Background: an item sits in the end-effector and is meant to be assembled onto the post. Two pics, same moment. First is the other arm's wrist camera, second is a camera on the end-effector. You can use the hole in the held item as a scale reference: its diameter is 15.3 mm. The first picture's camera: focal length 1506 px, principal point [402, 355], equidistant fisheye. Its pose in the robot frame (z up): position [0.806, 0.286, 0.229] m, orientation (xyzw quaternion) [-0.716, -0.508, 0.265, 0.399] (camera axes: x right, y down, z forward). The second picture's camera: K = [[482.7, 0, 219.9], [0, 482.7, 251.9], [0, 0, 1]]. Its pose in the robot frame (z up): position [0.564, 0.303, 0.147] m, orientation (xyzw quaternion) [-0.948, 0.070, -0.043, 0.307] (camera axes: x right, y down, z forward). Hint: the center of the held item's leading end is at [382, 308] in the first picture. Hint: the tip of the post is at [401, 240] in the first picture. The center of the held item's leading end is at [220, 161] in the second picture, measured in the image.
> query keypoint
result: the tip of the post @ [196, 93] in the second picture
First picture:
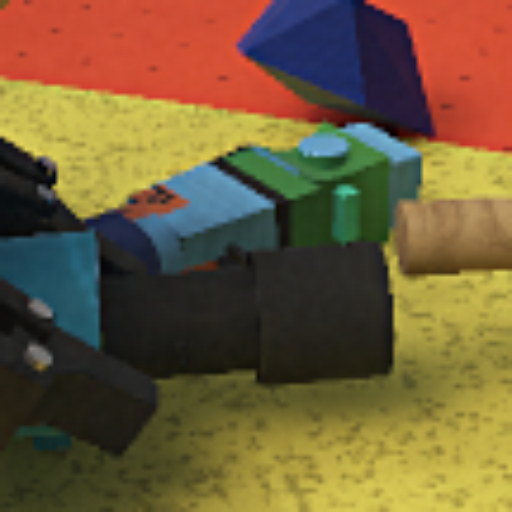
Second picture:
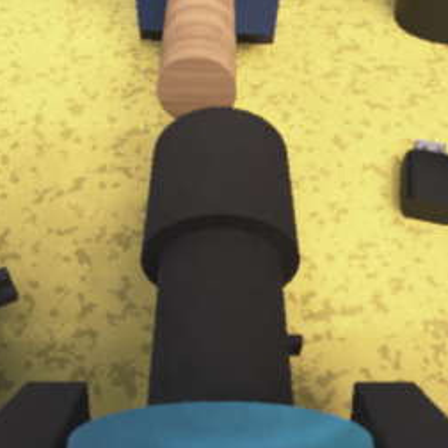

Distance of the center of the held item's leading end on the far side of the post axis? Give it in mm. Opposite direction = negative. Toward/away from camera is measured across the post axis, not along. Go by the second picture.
12.0

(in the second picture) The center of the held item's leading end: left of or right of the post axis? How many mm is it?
Right, 4.6 mm

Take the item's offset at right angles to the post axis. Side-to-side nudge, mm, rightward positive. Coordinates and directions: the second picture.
-4.6 mm
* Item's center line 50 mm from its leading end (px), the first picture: [116, 329]
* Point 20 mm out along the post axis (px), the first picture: [295, 247]
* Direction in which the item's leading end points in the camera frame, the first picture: [0.98, -0.08, 0.17]
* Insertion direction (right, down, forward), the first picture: [0.98, -0.08, 0.17]
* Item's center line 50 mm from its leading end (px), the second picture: [220, 429]
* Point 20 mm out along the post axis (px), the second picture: [192, 174]
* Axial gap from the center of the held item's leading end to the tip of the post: 4.3 mm
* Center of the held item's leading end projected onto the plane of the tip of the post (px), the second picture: [220, 145]
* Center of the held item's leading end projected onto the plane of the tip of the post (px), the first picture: [404, 307]

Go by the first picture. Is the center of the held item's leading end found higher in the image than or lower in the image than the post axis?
Lower
